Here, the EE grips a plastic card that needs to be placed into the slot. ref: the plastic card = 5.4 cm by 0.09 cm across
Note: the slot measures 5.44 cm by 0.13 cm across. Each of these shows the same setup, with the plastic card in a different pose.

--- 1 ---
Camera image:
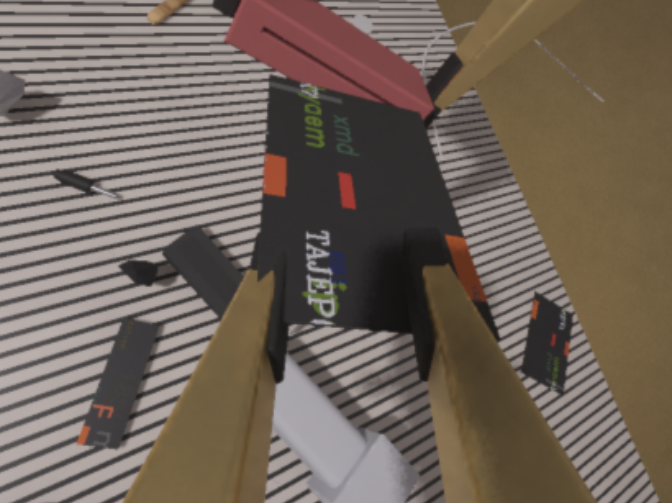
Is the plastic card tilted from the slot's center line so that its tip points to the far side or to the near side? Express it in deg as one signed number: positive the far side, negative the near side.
-5

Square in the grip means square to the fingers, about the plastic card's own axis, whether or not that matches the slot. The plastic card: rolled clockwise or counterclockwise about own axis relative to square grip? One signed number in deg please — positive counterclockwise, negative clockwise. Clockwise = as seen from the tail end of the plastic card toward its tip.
-21

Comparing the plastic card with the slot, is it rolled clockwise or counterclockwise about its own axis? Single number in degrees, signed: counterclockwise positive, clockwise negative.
14

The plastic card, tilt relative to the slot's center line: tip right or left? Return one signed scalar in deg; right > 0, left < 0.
-2

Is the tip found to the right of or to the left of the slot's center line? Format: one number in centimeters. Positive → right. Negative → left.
0.42

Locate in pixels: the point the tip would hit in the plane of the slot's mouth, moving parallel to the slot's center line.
[346, 80]

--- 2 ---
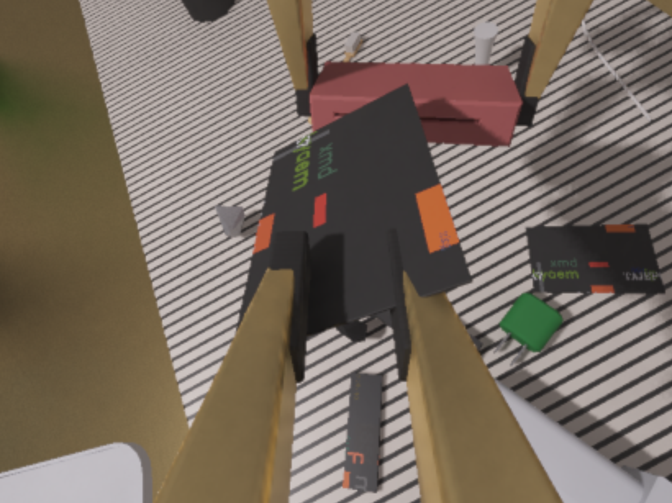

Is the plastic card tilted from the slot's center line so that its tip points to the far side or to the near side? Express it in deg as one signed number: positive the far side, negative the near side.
2

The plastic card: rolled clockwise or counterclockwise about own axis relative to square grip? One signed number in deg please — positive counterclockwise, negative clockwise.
27

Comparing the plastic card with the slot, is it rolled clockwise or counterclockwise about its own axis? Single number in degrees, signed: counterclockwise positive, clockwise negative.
28

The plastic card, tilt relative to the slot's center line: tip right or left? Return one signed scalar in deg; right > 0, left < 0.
-9

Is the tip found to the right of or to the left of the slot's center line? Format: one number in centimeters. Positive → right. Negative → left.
-2.43

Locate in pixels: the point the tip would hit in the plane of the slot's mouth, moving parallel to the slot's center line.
[343, 102]

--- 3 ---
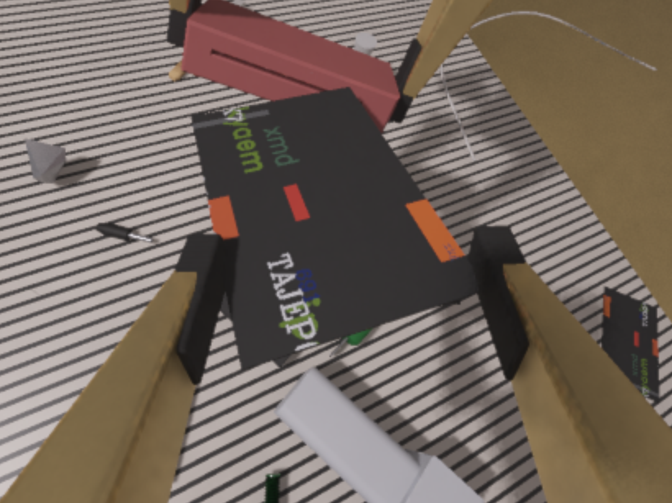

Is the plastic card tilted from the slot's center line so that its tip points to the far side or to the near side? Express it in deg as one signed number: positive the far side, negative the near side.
-3

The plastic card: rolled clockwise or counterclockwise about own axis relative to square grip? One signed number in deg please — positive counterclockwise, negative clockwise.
-3

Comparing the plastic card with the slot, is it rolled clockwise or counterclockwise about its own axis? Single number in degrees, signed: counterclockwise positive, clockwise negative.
22

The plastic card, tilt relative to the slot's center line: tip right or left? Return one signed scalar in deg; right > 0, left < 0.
-21

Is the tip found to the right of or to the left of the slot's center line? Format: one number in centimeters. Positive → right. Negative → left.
-0.34

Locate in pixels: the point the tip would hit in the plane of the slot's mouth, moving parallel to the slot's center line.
[277, 85]

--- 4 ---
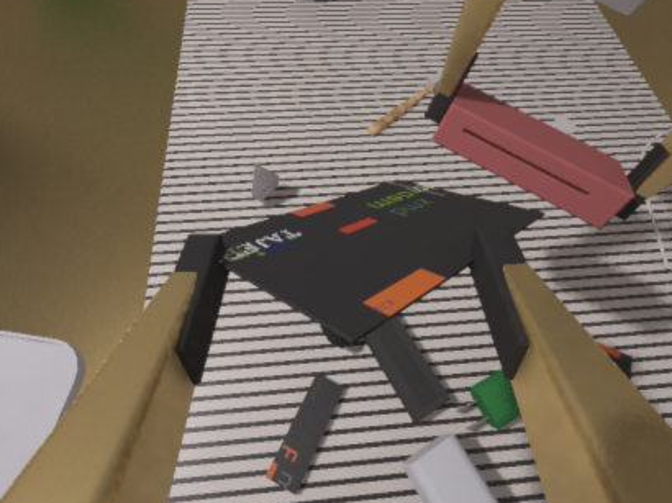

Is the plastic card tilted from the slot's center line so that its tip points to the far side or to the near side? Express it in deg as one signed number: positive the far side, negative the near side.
11

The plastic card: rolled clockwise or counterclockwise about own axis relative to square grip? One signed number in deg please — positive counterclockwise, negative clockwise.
-3

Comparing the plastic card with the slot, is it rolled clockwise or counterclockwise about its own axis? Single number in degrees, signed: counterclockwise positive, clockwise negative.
28

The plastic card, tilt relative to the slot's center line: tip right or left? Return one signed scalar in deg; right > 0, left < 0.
22

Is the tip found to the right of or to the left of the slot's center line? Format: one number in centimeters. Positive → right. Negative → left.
-1.99

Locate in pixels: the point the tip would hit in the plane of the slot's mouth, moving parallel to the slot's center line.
[473, 153]

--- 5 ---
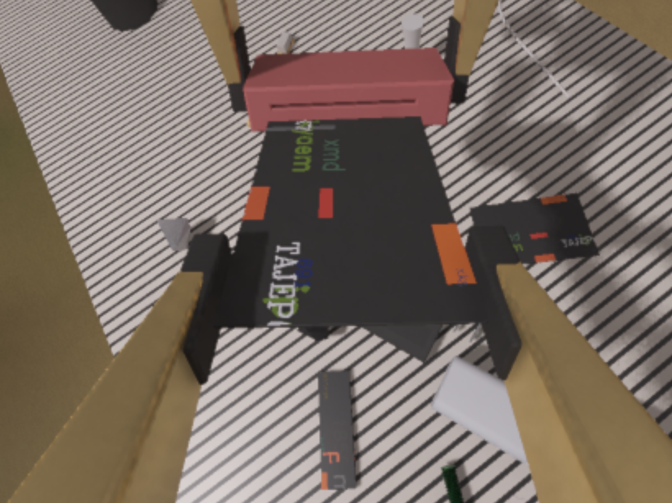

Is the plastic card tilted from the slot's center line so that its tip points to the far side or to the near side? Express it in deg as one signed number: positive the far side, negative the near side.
0

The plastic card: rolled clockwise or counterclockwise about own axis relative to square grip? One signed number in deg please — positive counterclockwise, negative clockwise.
0

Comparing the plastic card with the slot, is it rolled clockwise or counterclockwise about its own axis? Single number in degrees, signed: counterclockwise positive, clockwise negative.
0

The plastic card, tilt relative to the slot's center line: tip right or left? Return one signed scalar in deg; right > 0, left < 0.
0

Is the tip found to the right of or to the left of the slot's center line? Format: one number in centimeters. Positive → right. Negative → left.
0.00

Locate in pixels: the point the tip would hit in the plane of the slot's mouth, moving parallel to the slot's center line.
[343, 104]

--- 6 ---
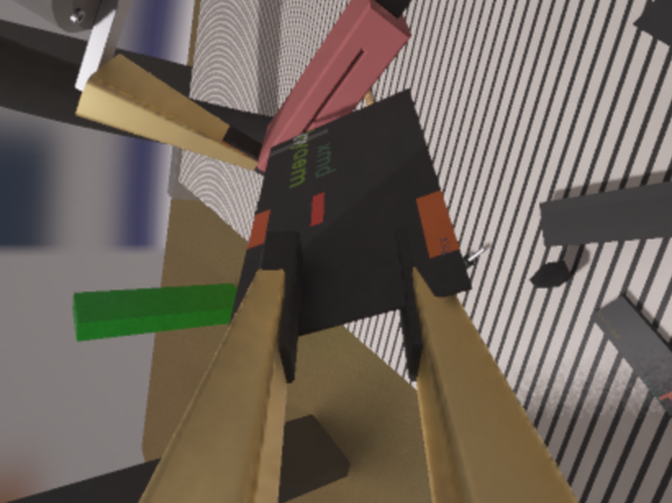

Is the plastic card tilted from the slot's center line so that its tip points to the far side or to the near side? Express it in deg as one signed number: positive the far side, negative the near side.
0

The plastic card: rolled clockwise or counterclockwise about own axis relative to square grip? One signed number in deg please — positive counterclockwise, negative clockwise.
23

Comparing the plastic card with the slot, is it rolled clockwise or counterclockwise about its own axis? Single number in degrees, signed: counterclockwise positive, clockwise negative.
-30

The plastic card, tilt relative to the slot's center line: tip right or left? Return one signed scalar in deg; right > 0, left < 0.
0

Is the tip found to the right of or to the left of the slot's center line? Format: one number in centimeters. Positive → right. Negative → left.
0.62

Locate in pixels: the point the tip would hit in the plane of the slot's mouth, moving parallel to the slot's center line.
[336, 106]
